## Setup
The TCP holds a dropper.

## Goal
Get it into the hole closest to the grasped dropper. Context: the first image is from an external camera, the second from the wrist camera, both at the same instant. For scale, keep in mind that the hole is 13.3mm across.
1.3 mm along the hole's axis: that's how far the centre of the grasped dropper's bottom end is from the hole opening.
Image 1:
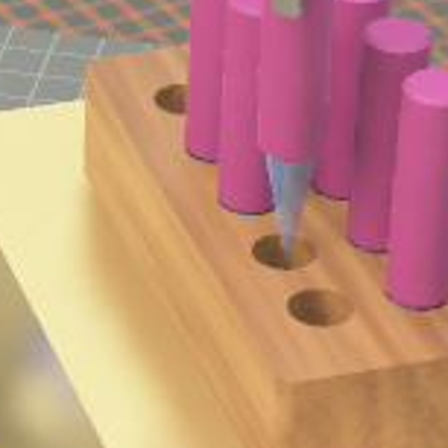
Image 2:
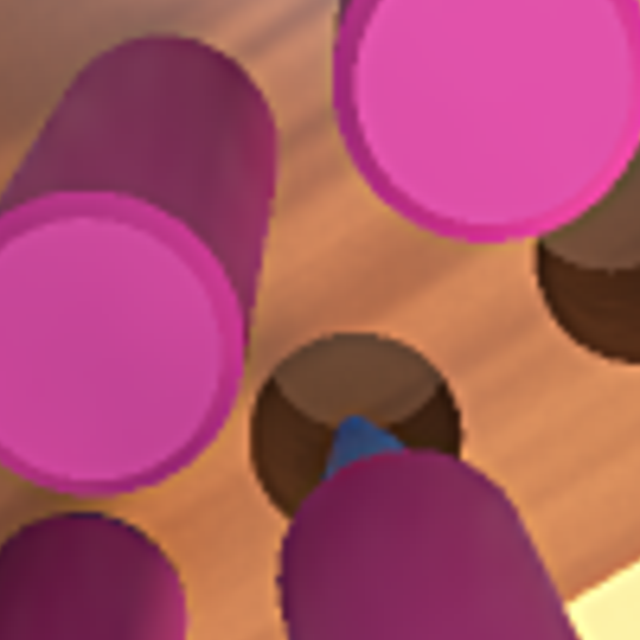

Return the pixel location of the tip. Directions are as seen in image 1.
(287, 246)
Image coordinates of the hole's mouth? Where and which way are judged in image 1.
(283, 251)
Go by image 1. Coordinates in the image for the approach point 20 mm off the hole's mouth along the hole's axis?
(289, 169)
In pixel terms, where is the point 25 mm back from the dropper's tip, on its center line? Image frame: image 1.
(291, 149)
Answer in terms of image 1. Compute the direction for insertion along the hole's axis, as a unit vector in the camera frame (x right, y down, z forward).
[0.00, 0.82, 0.57]
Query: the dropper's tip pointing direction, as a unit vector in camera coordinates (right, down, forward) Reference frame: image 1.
[0.04, 0.76, 0.65]
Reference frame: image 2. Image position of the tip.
(354, 433)
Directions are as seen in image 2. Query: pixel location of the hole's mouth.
(355, 438)
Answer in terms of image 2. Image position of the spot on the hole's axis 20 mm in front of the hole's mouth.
(352, 536)
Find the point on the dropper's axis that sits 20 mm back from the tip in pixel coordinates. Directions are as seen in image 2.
(390, 533)
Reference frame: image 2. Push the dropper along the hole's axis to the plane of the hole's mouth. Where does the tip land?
(355, 427)
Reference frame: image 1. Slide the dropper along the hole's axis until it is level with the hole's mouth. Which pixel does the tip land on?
(287, 252)
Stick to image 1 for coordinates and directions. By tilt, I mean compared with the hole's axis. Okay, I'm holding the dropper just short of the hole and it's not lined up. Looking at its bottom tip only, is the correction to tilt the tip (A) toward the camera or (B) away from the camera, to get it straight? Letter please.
A
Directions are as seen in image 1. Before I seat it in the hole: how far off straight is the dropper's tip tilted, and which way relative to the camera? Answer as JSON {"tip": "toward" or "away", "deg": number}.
{"tip": "away", "deg": 5.9}
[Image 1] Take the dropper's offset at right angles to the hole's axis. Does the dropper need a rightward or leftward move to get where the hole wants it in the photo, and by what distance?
Leftward, 0.7 mm
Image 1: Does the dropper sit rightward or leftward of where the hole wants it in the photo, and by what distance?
Rightward, 0.7 mm
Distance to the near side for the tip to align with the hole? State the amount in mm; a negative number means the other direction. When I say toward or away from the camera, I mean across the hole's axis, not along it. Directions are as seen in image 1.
-0.1
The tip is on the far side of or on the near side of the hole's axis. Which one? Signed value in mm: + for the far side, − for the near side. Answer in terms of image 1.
-0.1
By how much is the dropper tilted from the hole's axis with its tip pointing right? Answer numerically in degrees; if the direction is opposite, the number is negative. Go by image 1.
1.4
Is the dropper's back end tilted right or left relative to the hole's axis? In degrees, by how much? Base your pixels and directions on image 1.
1.4° left
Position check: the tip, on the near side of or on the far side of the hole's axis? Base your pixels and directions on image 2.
Near side
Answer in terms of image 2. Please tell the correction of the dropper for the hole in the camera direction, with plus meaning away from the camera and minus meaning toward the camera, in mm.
+0.7 mm
